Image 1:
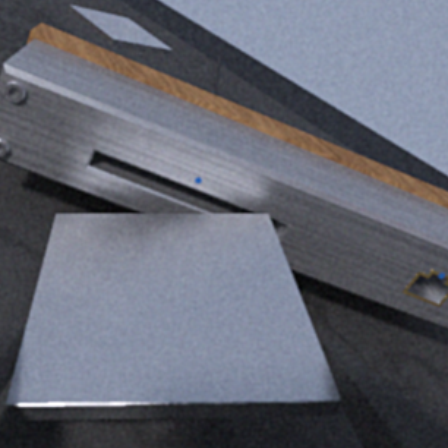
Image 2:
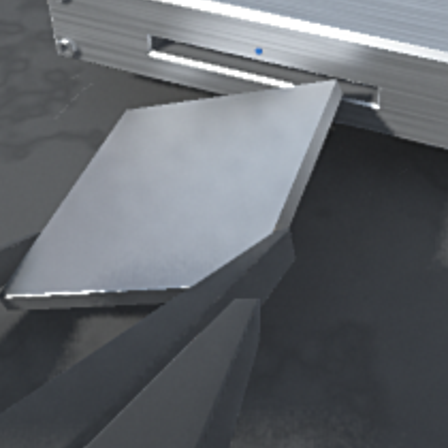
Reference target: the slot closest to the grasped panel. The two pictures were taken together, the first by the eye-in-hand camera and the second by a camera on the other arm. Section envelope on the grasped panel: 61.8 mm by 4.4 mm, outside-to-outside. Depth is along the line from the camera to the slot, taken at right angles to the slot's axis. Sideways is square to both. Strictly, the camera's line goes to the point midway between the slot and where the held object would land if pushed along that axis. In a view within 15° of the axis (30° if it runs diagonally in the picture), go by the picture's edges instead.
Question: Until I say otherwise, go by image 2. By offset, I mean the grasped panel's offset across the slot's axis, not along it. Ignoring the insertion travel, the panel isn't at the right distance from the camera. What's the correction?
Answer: Bring it closer to the camera.
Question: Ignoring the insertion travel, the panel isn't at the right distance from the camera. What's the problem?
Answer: It's too far from the camera.
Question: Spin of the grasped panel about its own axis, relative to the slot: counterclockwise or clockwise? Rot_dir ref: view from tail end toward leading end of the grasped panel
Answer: Counterclockwise
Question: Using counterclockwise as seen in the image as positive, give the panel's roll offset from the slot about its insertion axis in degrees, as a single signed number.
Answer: 21.2
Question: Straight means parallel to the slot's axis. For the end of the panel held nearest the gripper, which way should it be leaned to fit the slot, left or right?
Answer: left
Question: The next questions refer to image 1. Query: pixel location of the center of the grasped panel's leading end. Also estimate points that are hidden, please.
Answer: (162, 219)
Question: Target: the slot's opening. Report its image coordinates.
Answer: (189, 196)
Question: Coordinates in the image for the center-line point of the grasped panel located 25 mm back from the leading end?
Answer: (166, 274)
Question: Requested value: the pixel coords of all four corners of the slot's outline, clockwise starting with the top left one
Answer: (94, 151), (287, 226), (279, 239), (88, 166)
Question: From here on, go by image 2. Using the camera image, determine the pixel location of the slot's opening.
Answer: (259, 70)
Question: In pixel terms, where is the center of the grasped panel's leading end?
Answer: (229, 102)
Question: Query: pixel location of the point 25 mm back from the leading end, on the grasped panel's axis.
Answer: (193, 167)
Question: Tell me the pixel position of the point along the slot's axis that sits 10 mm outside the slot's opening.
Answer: (243, 93)
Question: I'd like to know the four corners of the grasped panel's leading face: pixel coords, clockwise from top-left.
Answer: (126, 109), (336, 79), (342, 93), (133, 122)
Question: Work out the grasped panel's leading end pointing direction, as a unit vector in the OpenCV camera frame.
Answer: [0.25, -0.55, 0.80]
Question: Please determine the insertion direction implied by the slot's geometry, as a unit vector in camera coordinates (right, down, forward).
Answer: [0.33, -0.53, 0.78]
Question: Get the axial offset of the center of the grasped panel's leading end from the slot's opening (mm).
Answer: 6.6
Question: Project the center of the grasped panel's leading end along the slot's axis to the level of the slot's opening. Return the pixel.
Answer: (240, 87)
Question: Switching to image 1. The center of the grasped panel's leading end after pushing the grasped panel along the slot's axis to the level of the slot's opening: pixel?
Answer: (163, 208)
